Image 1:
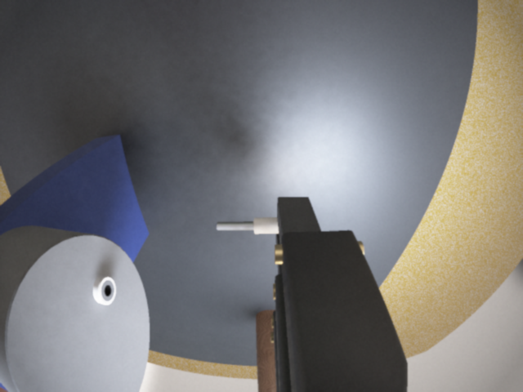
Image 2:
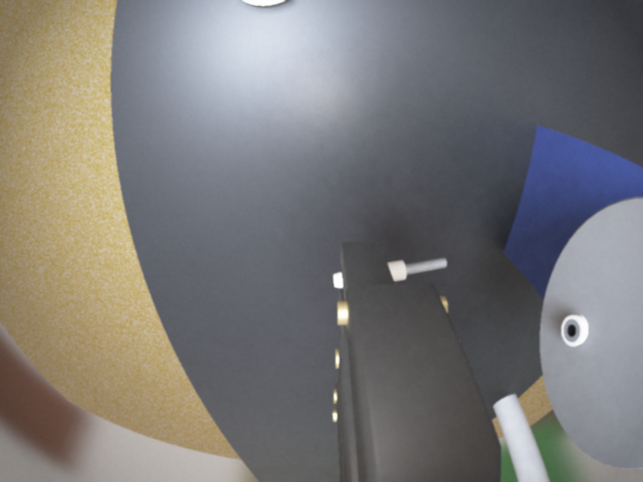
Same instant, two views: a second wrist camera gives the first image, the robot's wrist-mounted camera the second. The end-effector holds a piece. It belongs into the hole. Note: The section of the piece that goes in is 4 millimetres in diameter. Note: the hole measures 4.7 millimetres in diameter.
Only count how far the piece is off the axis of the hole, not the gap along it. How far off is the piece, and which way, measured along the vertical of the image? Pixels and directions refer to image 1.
31.5 mm toward the top
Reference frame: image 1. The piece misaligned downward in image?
No
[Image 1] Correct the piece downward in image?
Yes
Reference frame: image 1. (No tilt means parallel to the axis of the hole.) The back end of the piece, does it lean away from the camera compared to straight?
No
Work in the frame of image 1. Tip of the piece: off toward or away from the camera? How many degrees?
Away, 7°
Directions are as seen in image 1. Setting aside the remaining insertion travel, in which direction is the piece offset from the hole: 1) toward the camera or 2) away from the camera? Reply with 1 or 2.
2
